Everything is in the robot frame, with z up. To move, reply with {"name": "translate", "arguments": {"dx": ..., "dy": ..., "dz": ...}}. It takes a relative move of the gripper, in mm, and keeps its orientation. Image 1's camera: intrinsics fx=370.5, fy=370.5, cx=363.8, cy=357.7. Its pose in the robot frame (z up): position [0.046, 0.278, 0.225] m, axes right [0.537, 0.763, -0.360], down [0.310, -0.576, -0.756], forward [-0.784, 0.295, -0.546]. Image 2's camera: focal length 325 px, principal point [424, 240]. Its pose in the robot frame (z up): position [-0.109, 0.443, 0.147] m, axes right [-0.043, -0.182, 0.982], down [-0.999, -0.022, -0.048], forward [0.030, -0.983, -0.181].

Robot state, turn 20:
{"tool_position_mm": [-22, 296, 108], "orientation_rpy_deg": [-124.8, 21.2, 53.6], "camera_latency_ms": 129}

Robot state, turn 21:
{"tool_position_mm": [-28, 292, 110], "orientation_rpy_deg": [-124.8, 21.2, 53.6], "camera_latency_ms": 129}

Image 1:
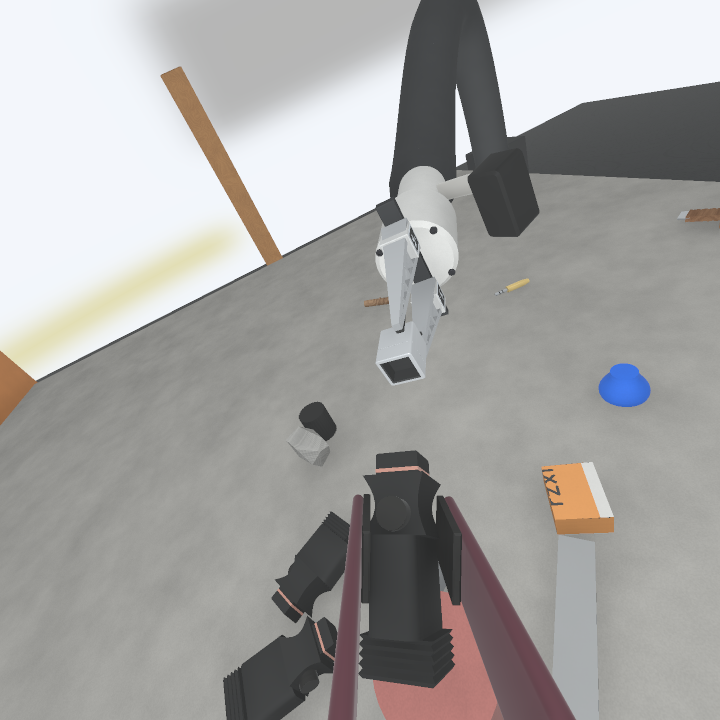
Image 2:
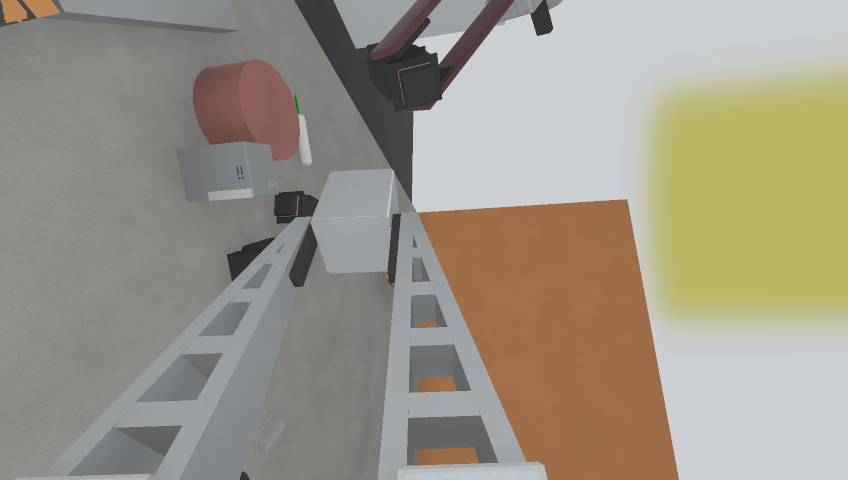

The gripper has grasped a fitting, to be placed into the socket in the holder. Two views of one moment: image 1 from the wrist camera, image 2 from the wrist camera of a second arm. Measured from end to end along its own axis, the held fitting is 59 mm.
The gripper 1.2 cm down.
{"name": "translate", "arguments": {"dx": 0, "dy": 0, "dz": -12}}

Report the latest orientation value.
[-124.8, 21.2, 53.6]

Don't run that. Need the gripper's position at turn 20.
[-22, 296, 108]
